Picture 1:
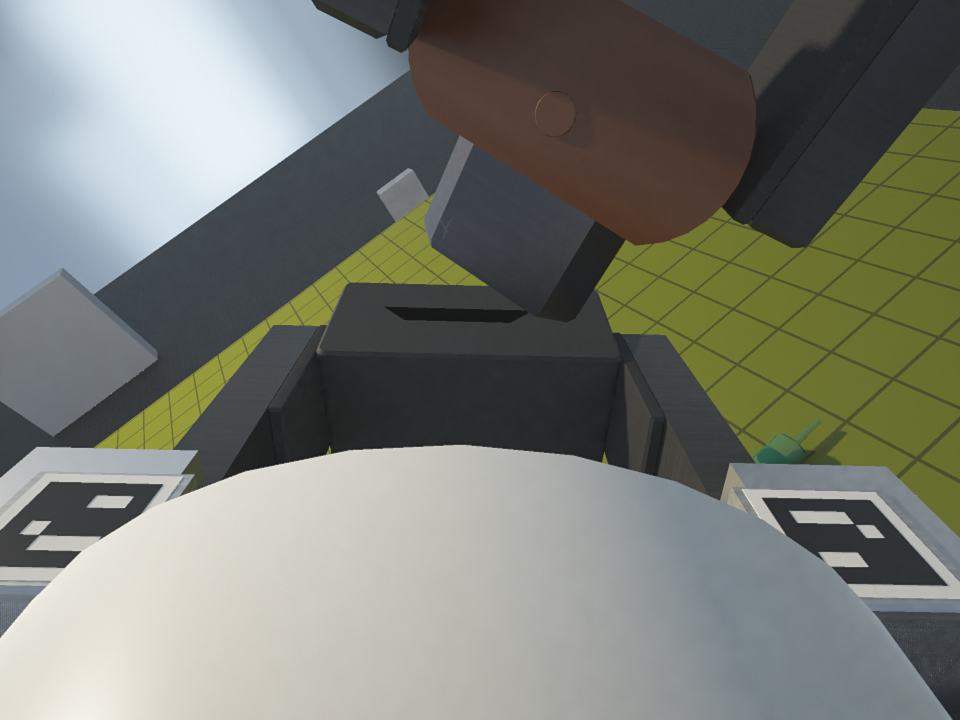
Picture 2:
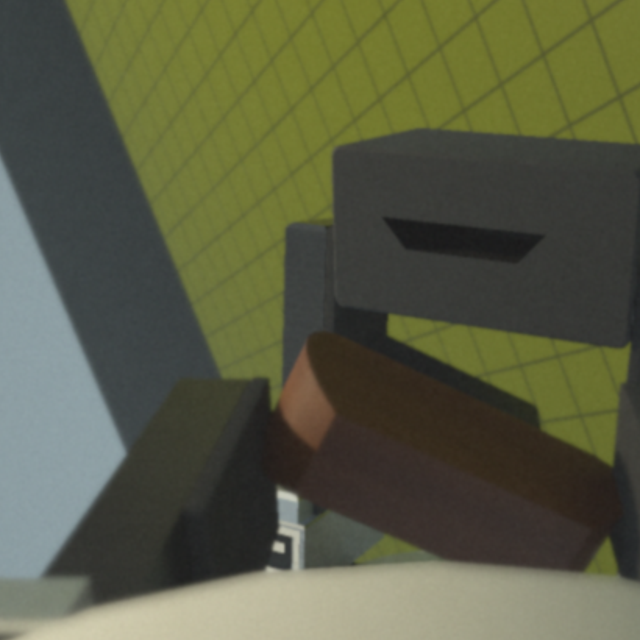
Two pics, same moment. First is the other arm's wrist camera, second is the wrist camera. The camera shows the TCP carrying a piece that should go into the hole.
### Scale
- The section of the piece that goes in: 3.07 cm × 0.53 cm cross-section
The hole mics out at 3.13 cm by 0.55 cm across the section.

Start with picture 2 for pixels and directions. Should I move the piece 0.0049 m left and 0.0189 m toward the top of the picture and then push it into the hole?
Not yet. Tilt the piece's tail end 23° left and 2° toward the top of the picture, pivoting on its leading end. Twist it 26° counterclockwise, as seen from its tail end. Then make that move, and guide it straight in.
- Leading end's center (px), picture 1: (488, 277)
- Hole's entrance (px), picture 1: (457, 314)
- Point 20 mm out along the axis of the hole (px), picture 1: (458, 220)
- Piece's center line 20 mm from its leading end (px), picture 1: (546, 165)
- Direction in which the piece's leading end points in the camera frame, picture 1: [-0.42, 0.75, 0.52]
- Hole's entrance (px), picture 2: (460, 241)
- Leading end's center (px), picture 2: (447, 379)
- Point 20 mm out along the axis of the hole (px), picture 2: (410, 266)
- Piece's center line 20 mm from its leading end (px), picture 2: (446, 433)
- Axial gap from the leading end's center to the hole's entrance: 0.0174 m
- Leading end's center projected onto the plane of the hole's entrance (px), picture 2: (485, 347)
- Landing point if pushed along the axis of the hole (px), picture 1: (484, 366)
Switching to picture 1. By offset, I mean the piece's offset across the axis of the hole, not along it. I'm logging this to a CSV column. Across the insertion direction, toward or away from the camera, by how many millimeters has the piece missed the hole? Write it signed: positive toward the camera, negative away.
18.8
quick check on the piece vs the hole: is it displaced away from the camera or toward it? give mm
toward the camera, 18.8 mm
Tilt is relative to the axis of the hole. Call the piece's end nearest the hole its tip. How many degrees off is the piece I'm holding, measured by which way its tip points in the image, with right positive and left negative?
-23°
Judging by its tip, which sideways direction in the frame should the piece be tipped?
Right
